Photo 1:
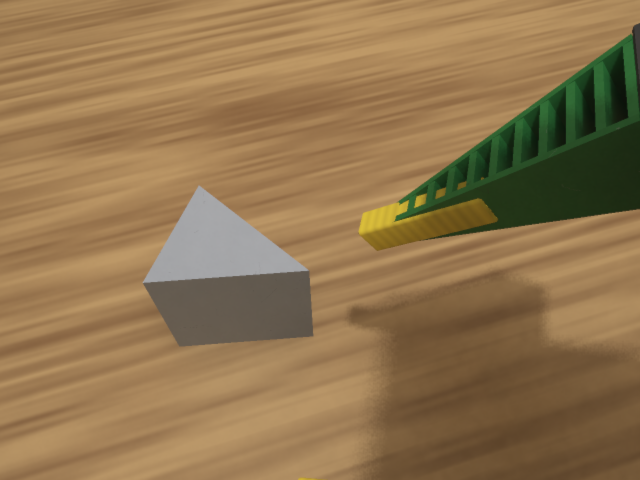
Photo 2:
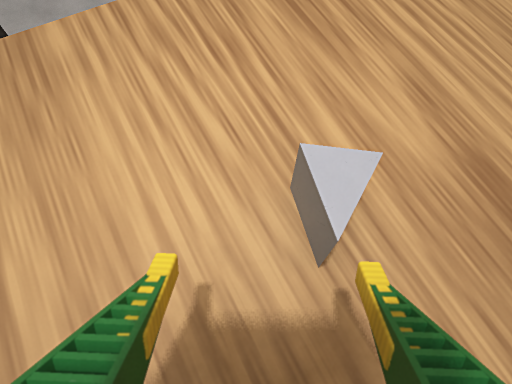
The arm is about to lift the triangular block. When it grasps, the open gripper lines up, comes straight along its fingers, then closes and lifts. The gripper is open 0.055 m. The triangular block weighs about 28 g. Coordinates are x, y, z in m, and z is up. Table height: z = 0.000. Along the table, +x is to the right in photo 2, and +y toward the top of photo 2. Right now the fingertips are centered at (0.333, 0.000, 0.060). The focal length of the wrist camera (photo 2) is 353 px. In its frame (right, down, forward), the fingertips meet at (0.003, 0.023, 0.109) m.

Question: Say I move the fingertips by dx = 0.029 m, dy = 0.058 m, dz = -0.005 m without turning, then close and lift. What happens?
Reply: The fingers miss it, and close on air.
